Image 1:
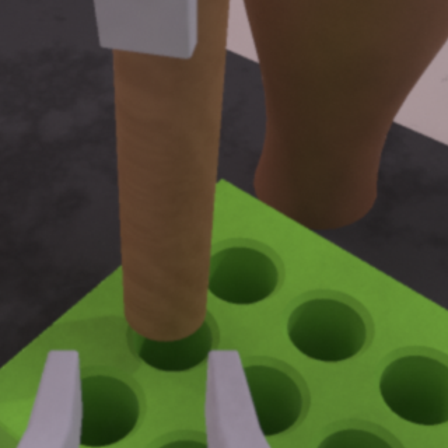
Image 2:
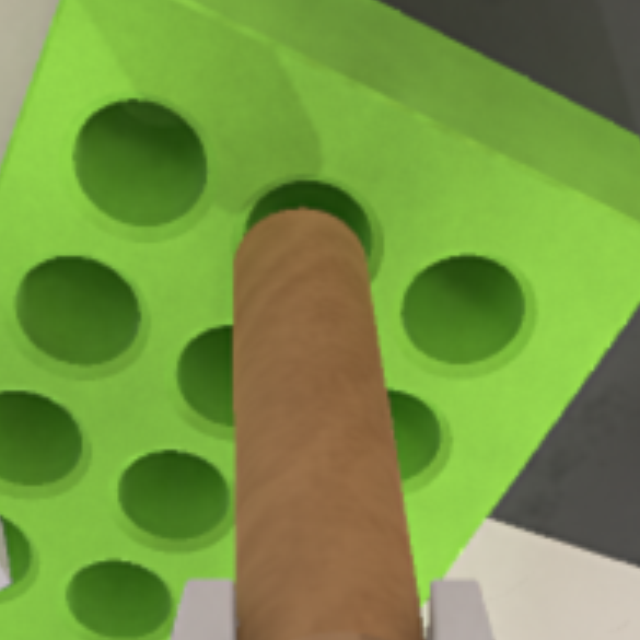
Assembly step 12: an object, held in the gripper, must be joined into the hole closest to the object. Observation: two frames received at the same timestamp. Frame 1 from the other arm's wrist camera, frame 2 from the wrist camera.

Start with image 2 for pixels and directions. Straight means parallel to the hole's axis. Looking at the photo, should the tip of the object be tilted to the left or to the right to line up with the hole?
To the right.
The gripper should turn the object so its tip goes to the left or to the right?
So the tip goes to the right.
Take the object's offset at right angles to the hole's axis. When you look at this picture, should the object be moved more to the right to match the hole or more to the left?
right
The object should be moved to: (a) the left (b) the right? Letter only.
b
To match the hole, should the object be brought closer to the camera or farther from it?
Farther
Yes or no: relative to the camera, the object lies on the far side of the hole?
No
